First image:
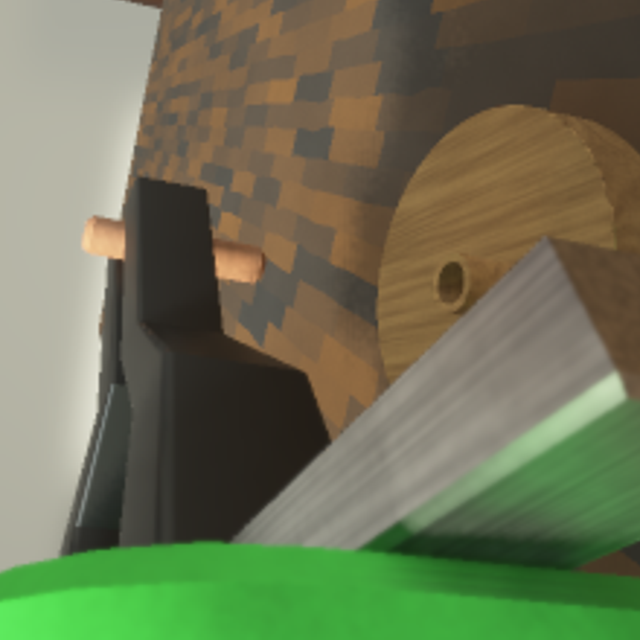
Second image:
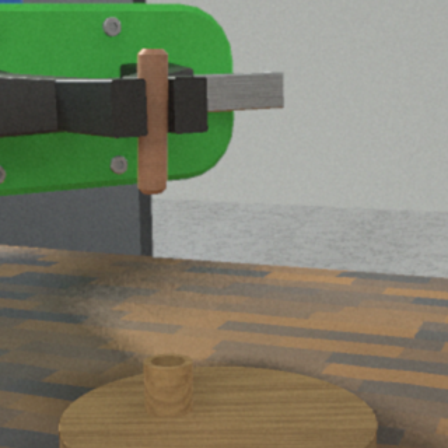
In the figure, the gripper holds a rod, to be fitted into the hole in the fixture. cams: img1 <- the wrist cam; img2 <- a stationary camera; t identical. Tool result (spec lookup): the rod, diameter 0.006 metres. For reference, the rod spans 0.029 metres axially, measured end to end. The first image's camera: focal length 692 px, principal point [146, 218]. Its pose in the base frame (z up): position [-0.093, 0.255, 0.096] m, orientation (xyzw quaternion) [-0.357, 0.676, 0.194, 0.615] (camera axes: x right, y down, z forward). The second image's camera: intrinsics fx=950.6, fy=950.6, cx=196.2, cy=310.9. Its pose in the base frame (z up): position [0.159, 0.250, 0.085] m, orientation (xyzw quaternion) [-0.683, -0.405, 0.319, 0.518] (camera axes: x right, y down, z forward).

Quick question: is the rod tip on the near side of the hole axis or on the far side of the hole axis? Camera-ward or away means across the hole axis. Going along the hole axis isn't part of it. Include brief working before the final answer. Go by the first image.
The first image: leading end at [261, 266], hole at [450, 282]
The second image: leading end at [152, 192], hole at [168, 361]
Let g be the gap along the axis, d the offset away from the first image's camera, and s the offset downward in the first image
s ≈ 2.8 mm
In the first image it looks 27.9 mm out along the axis: 0.83 g + 0.56 d - 0.01 s = 27.9
In the second image it looks -2.4 mm across the axis (right is positive): 0.96 d + 0.3 s = -2.4
Solving: g = 35.9 mm, d = -3.4 mm
So: near side

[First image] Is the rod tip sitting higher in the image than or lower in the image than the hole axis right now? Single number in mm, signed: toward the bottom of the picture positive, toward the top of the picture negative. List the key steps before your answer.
Leading end at [261, 266], hole at [450, 282]
Gap along the axis ≈ 35.8 mm
Pushed straight in, it lands at [460, 300]
Its miss has a component of 16.2 px toward the bottom of the picture
Scale that way ≈ 5.8 px/mm
Offset = 16.2 / 5.8 = 2.8 mm
So: 2.8

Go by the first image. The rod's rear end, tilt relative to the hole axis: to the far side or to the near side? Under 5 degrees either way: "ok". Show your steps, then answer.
If it were straight, the rod would be seen about 70° from end-on
It's seen about 72° from end-on
Its rear end leans 72 - 70 = 2° to the far side, so its leading end points to the near side
So: ok

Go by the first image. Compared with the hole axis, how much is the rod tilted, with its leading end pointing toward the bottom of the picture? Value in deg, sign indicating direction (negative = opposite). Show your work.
Leading end at [261, 266]
20 mm back along its center line: [140, 243]
If it were straight, that would be at [141, 244]
The difference has a component of 1.1 px toward the top of the picture
At about 6.37 px/mm, that's 1.1 / 6.37 = 0.2 mm
Its rear end leans asin(0.2 / 20) = 1° that way, so its leading end points toward the bottom of the picture
So: 1
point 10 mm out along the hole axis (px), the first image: [398, 273]
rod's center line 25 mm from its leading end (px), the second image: [153, 69]
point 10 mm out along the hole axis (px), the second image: [166, 316]
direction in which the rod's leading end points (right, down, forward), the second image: [-0.02, 0.96, 0.28]
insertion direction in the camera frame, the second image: [0.02, 0.97, 0.26]
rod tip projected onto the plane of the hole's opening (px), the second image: [157, 356]
